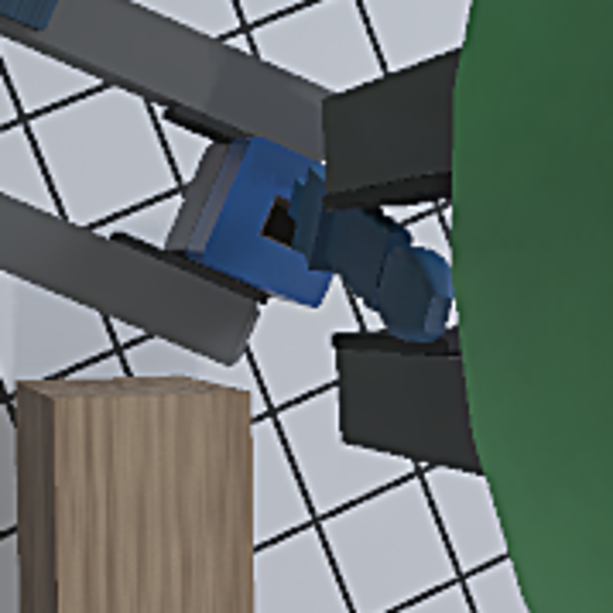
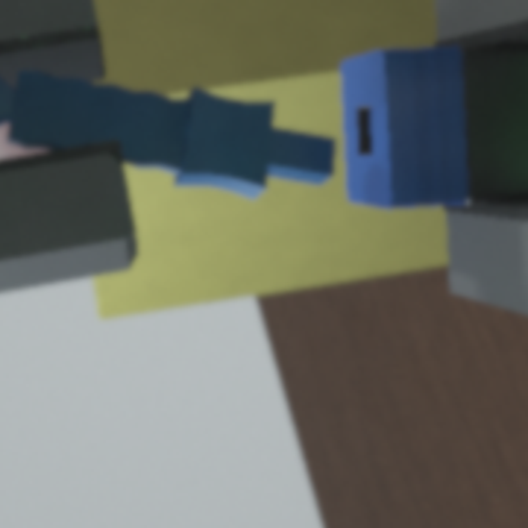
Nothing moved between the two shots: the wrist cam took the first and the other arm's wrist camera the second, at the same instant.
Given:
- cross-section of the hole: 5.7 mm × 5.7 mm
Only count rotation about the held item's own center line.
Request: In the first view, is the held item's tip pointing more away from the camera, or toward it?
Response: Away

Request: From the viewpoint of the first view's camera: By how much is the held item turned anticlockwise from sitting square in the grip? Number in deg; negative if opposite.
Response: -12

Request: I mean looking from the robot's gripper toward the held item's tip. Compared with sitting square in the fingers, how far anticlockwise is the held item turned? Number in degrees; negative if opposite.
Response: -12
